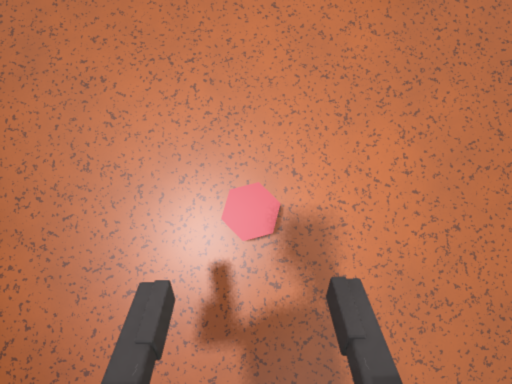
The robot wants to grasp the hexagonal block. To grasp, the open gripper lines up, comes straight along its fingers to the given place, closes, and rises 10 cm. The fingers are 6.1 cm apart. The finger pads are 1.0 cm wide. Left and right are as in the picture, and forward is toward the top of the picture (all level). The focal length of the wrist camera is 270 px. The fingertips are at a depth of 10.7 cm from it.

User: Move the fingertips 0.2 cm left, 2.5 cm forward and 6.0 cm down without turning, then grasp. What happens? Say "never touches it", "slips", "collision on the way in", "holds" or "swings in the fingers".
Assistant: slips
